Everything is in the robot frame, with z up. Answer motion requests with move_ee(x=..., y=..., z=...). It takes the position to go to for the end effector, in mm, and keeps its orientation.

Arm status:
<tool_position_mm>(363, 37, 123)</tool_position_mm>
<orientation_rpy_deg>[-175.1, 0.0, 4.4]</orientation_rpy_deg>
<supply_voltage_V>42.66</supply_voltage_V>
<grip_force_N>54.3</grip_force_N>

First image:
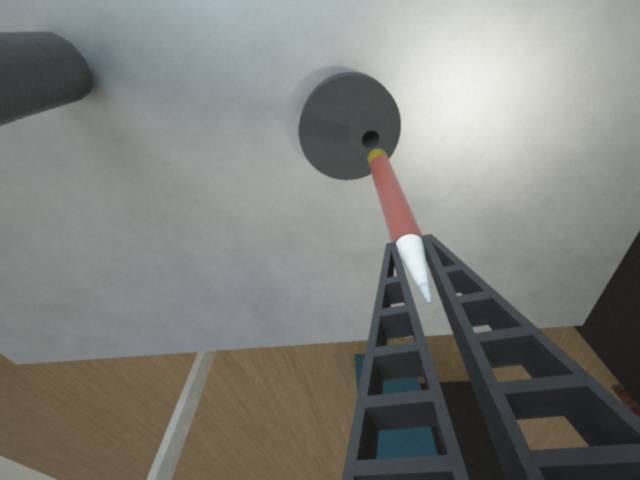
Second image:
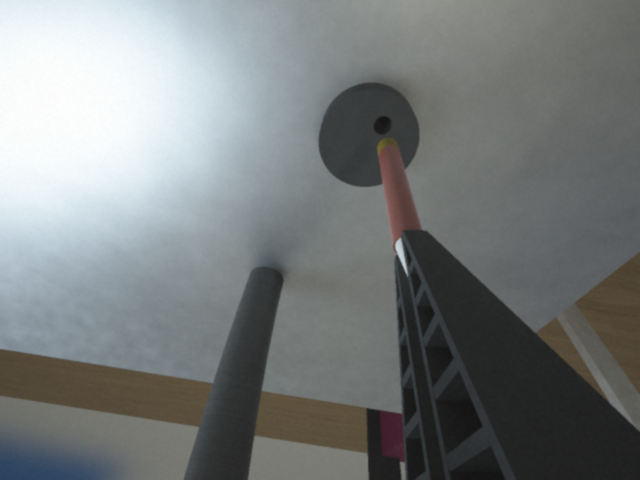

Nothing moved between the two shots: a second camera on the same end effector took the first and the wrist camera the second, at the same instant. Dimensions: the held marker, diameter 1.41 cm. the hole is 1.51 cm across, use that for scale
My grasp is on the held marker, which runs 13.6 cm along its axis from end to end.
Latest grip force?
54.3 N
